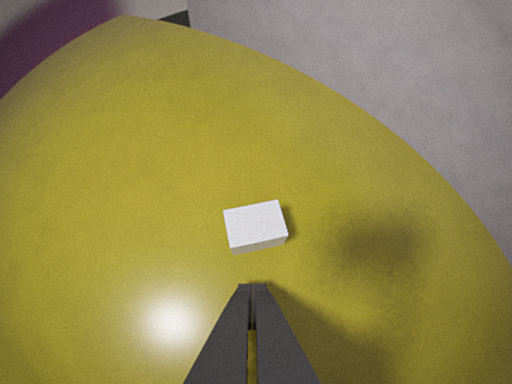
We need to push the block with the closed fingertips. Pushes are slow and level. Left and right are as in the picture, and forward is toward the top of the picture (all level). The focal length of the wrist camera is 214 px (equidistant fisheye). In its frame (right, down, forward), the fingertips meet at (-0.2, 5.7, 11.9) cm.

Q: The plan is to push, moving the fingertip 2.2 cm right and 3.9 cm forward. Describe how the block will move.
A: It slides, and turns counterclockwise by about 30° (seen from above).

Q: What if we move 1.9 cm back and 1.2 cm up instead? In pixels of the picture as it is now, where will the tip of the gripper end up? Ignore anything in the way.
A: (252, 321)

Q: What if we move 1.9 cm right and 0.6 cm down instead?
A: (282, 287)

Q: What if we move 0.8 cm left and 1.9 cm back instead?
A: (237, 317)
